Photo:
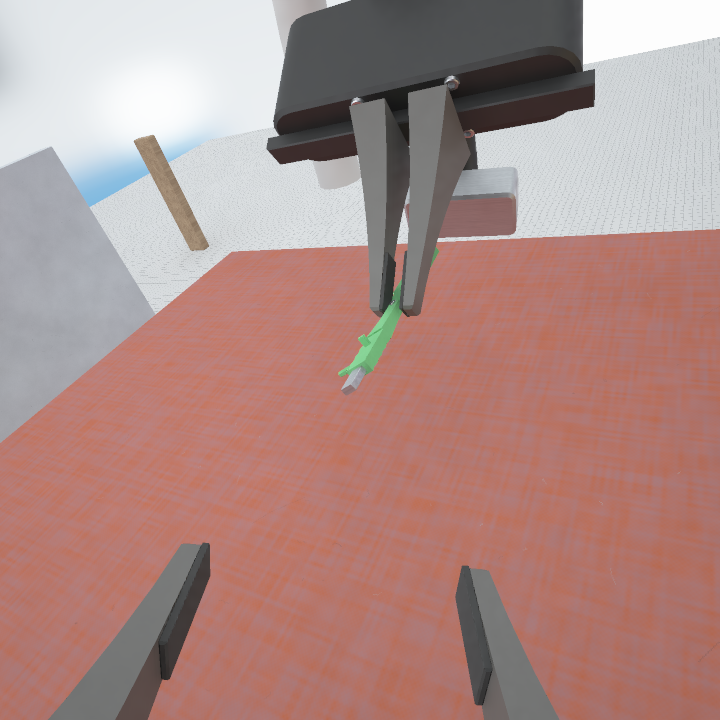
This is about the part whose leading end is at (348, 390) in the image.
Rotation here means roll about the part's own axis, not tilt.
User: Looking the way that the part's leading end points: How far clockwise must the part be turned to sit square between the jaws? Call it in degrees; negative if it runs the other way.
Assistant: -29
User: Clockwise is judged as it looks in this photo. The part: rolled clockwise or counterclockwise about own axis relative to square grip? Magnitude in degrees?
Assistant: Counterclockwise, 29°
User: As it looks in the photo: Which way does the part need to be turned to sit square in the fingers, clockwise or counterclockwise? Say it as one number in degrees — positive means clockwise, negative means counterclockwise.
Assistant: 29
